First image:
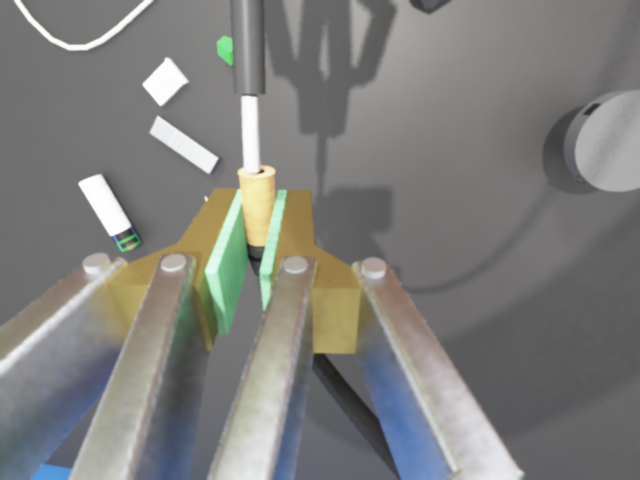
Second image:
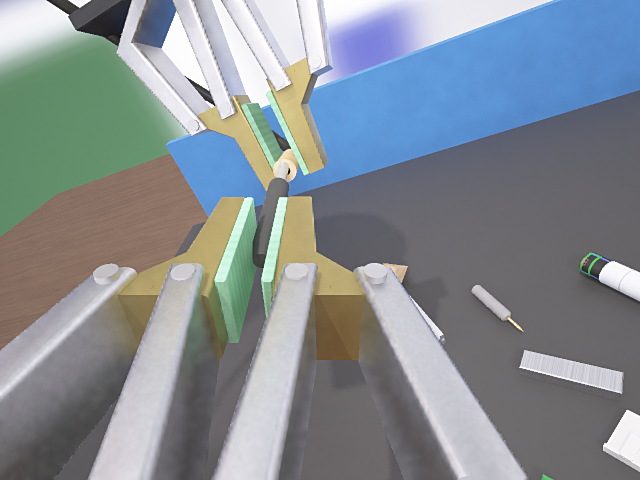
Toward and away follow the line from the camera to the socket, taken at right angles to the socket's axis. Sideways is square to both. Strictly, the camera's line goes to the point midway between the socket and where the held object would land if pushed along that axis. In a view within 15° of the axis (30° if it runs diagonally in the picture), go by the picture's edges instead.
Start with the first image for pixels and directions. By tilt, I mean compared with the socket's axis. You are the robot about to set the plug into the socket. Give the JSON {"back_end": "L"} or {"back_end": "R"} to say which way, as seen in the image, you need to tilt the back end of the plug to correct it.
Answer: {"back_end": "L"}
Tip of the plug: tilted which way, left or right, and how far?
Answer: 3° to the left
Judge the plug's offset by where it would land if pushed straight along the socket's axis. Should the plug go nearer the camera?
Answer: No
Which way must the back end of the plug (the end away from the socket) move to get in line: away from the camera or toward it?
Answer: Toward it
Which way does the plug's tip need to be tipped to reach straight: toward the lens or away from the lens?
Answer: Away from the lens, by 9°.
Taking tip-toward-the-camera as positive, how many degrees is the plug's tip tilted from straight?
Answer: 9 degrees
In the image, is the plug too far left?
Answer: Yes
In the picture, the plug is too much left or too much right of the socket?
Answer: Too much left
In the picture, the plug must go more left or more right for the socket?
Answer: More right
